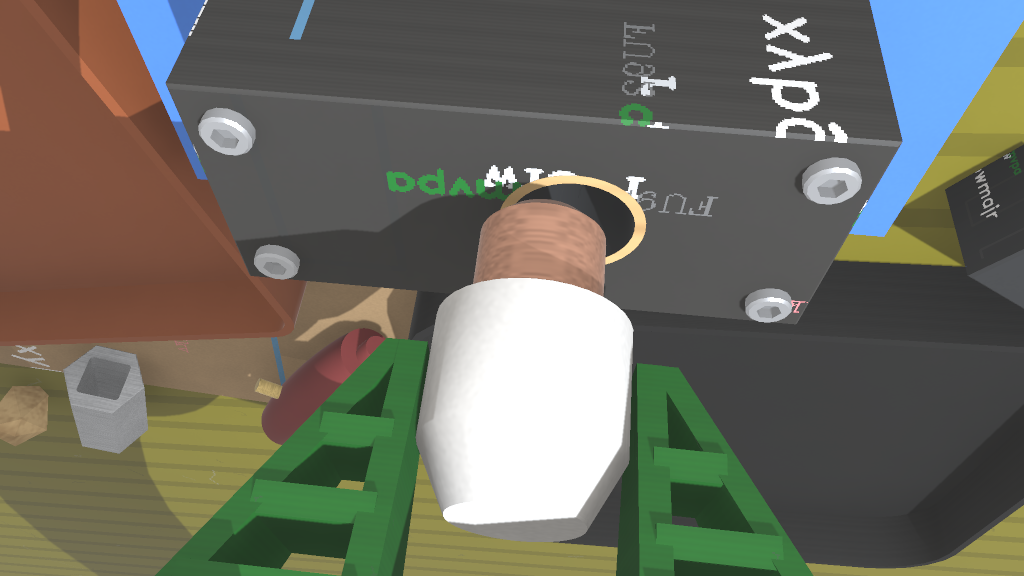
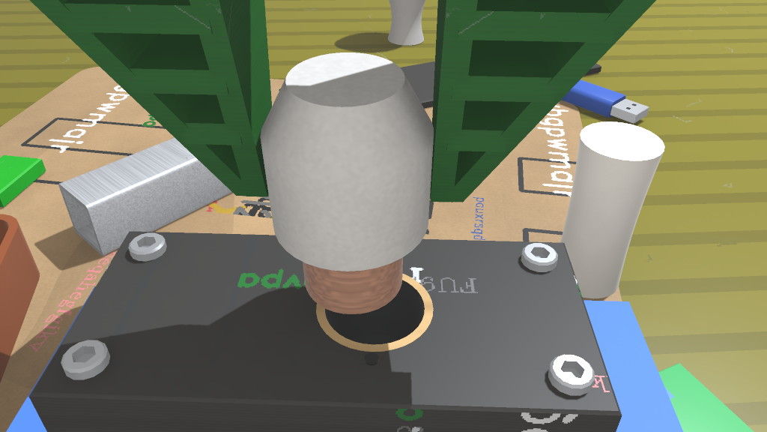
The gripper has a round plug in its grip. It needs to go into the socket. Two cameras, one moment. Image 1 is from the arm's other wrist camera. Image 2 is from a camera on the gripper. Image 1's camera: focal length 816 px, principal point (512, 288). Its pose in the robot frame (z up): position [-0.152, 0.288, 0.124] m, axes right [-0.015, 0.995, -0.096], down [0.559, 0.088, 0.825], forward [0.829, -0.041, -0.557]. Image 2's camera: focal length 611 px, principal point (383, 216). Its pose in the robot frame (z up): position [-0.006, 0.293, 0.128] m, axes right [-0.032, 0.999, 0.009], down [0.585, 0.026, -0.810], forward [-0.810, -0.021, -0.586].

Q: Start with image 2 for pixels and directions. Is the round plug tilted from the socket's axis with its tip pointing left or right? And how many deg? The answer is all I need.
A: 1 degree right

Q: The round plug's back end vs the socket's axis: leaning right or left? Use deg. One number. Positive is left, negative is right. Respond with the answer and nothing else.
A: 1

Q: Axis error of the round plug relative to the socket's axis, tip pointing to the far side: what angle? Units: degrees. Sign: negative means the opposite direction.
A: 3

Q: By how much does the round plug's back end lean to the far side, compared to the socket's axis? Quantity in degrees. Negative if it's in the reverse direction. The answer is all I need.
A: -3

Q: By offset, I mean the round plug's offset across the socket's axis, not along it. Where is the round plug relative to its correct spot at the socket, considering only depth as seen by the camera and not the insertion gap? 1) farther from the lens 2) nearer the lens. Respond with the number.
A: 1

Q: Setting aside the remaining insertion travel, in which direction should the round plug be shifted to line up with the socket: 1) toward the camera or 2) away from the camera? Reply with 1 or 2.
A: 1
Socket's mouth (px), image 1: (571, 225)
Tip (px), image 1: (544, 225)
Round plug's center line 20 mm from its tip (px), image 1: (529, 379)
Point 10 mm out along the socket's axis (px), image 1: (566, 293)
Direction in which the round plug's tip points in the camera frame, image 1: [0.10, -0.85, 0.51]
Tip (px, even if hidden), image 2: (354, 287)
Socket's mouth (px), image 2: (374, 307)
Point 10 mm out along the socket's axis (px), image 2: (374, 256)
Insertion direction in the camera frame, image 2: [-0.01, 0.81, 0.59]
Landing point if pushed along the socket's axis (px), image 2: (354, 297)
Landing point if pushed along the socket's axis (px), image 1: (545, 212)
